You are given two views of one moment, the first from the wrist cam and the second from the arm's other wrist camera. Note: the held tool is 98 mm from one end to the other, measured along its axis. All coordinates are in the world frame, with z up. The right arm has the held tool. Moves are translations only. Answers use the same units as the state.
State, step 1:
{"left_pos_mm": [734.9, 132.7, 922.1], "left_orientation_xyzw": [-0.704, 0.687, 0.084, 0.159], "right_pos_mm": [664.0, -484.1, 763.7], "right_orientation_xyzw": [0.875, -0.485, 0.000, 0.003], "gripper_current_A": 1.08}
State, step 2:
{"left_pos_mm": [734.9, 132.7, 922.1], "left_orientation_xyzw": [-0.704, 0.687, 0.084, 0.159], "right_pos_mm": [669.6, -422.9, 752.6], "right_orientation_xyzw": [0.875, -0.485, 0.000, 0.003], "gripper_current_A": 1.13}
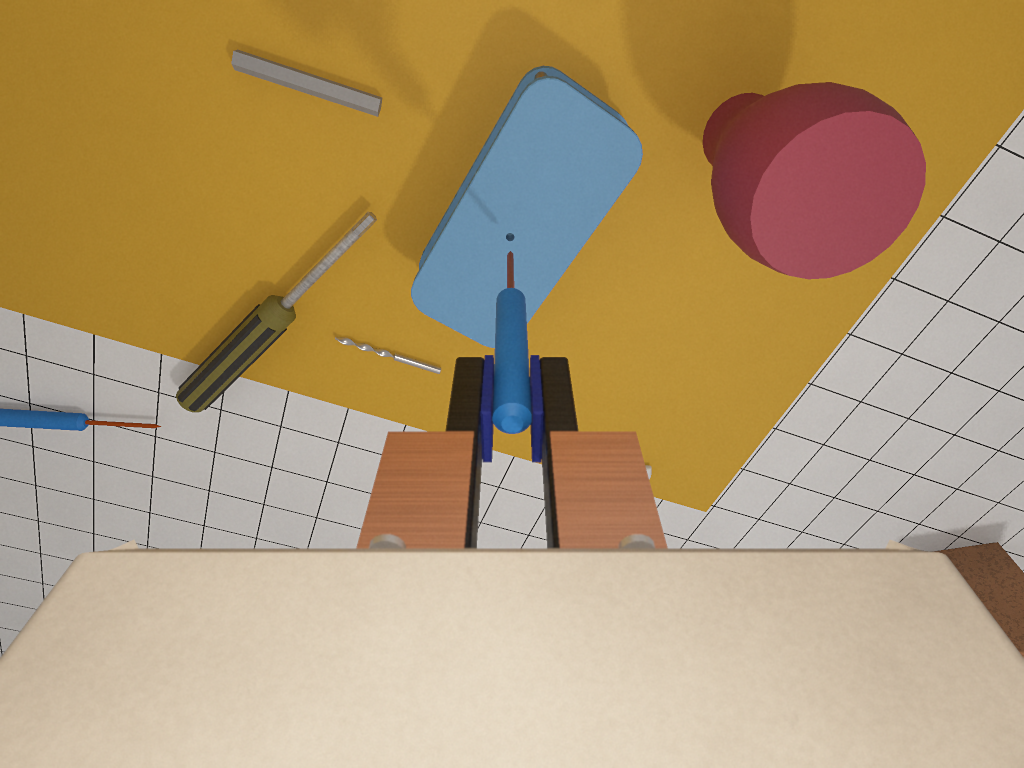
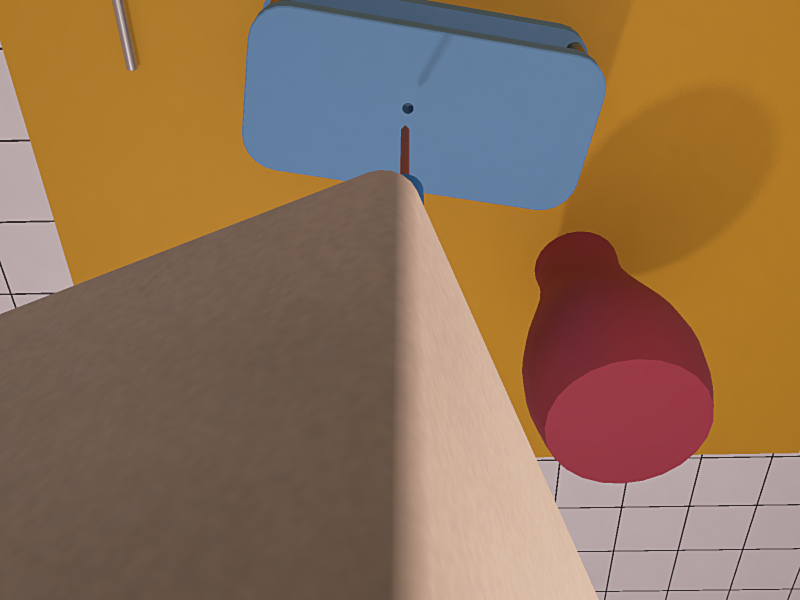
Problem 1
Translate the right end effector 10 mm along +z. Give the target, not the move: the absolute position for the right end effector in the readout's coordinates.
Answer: [669.6, -422.9, 762.6]
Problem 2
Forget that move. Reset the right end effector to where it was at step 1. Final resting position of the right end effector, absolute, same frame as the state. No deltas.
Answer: [664.0, -484.1, 763.7]
